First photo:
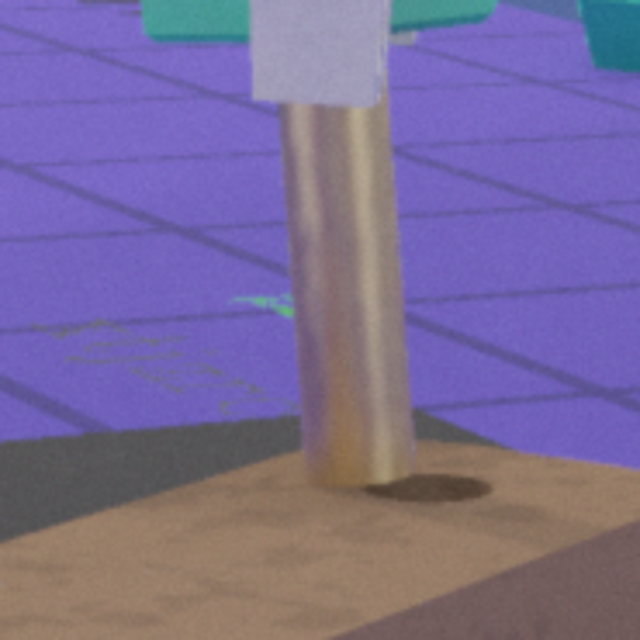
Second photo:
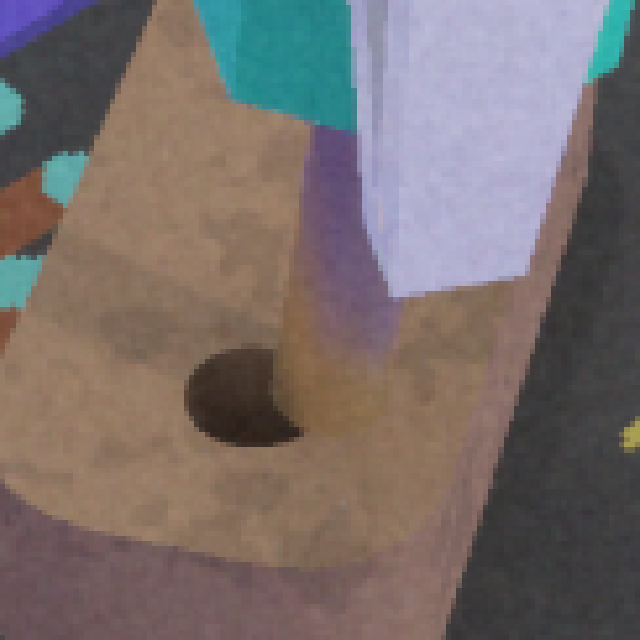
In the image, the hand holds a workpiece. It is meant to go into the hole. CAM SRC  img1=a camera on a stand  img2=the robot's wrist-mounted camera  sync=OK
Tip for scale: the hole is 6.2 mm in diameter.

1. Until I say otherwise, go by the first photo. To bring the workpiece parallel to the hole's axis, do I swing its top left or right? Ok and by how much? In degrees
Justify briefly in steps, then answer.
Tip at (361, 474)
10 mm back along its center line: (345, 266)
If it were straight, that would be at (365, 266)
The difference has a component of 20.5 px left
At about 21.58 px/mm, that's 20.5 / 21.58 = 0.9 mm
Its top leans asin(0.9 / 10) = 5° that way, so its tip points right
Answer: 5° right
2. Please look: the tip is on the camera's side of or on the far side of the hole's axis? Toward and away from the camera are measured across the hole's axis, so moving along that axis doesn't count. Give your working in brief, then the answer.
The first photo: tip at (361, 474), hole at (427, 487)
The second photo: tip at (329, 393), hole at (253, 396)
Let g be the gap along the axis, d the offset away from the first photo's camera, and s the offset to the right in the first photo
s ≈ -3.1 mm
In the first photo it looks 0.6 mm out along the axis: 0.98 g + 0.22 d = 0.6
In the second photo it looks 0.2 mm out along the axis: 0.68 g - 0.7 d - 0.22 s = 0.2
Solving: g = 0.4 mm, d = 1.1 mm
Answer: far side
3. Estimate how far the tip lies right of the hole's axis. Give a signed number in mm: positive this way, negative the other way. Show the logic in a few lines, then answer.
Tip at (361, 474), hole at (427, 487)
Gap along the axis ≈ 0.4 mm
Pushed straight in, it lands at (360, 482)
Its miss has a component of 67.1 px left
Scale that way ≈ 21.42 px/mm
Offset = 67.1 / 21.42 = 3.1 mm
Answer: -3.1
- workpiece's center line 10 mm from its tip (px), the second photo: (357, 228)
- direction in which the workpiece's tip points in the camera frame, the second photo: [-0.12, 0.63, 0.77]
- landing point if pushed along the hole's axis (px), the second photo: (328, 399)
